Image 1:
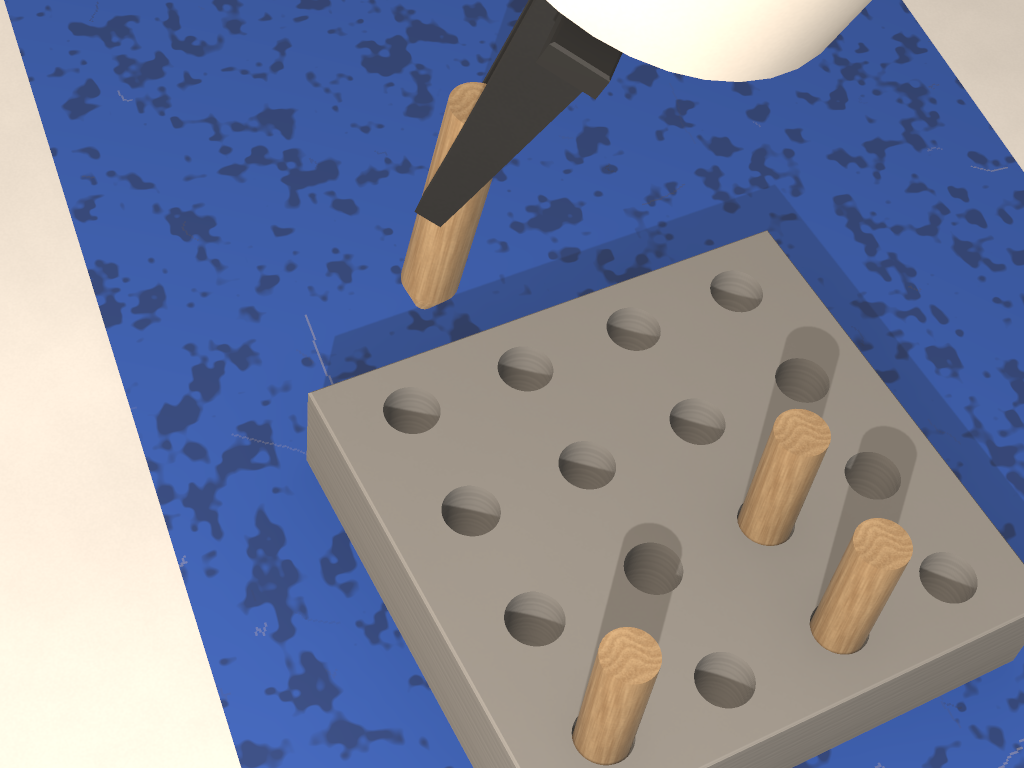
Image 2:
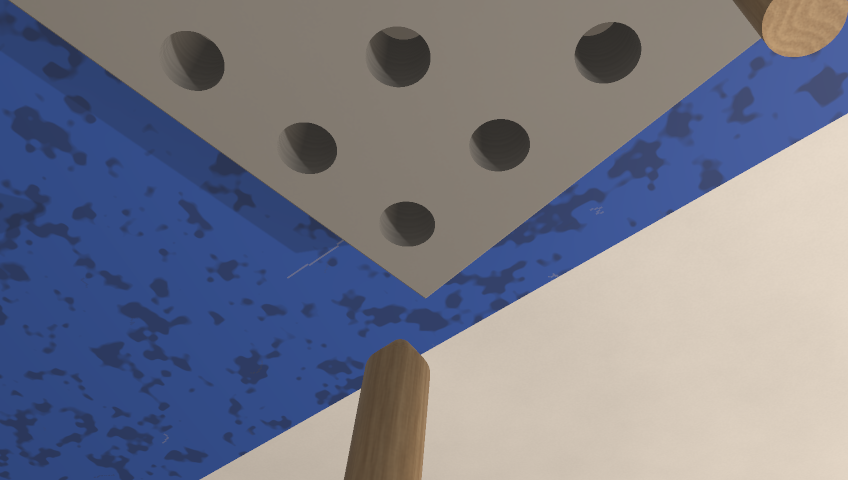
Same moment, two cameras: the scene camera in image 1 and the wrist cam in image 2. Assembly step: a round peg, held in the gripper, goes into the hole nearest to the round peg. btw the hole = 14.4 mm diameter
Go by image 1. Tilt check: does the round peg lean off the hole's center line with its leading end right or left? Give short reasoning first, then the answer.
Leading end at (423, 301)
20 mm back along its center line: (439, 245)
If it were straight, that would be at (429, 244)
The difference has a component of 10.6 px right
At about 4.54 px/mm, that's 10.6 / 4.54 = 2.3 mm
Its rear end leans asin(2.3 / 20) = 7° that way, so its leading end points left
Answer: left
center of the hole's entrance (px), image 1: (411, 410)
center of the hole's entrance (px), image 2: (407, 224)
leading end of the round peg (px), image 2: (400, 347)
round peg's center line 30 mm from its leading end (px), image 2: (386, 453)
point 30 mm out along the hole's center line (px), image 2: (402, 304)
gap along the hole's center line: 43.6 mm
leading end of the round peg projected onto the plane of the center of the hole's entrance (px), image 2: (408, 224)
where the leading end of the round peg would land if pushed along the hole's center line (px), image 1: (412, 411)
